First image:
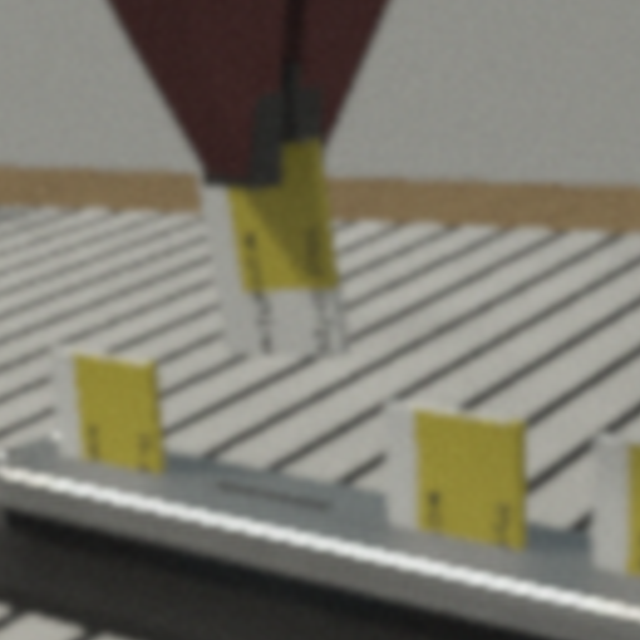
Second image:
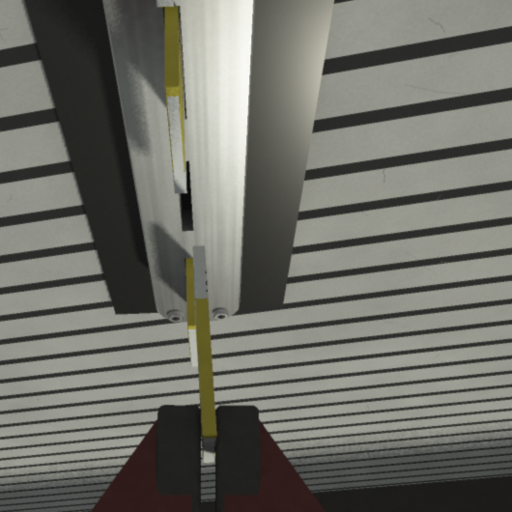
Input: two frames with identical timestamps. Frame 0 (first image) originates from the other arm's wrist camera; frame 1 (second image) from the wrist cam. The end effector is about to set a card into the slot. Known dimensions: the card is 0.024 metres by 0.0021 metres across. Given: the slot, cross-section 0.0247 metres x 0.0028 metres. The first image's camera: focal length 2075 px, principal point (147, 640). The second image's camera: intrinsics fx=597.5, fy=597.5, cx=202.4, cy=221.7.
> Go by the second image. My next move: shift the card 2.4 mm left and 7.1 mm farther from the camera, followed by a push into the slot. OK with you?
No. Tilt the card's back end 7° closer to the camera, pivoting on its leading end. Then make that move, and guide it straight in.

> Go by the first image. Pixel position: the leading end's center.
(287, 354)

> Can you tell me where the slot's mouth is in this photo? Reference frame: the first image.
(271, 495)

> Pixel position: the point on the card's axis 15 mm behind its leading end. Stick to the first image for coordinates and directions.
(272, 258)

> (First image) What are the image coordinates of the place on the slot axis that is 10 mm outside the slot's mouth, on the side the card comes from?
(268, 436)

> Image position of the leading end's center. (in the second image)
(199, 275)

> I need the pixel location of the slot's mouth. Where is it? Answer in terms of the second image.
(185, 198)

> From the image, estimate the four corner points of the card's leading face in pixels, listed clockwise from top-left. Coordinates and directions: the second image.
(192, 245), (204, 244), (204, 299), (194, 300)

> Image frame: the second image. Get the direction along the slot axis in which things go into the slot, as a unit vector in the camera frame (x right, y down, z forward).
[-0.03, -0.79, 0.61]

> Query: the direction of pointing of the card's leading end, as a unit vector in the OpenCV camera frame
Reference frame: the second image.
[-0.05, -0.86, 0.51]

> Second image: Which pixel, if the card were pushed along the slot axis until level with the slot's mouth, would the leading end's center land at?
(195, 177)

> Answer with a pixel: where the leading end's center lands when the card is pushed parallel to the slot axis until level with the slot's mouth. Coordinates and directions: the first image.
(295, 506)
